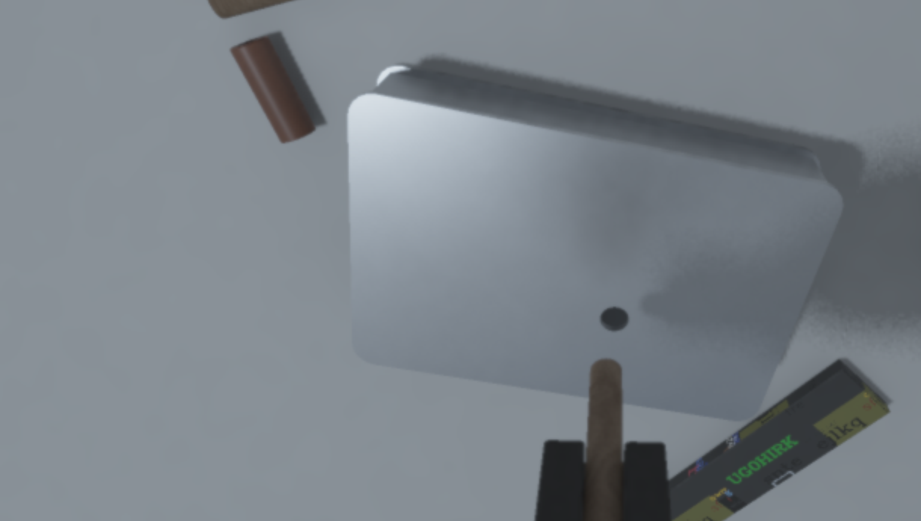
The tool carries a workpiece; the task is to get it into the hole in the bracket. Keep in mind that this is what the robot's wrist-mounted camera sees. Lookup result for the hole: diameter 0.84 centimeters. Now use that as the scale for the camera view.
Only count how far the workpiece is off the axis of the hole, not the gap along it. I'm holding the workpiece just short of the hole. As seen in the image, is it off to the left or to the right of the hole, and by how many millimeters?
To the left, 2 mm
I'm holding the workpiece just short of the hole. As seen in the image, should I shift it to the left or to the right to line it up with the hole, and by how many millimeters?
To the right, 2 mm
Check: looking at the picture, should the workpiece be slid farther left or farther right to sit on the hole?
Farther right
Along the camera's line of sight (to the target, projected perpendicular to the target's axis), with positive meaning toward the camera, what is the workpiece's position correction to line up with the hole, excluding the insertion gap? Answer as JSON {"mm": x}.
{"mm": -4}
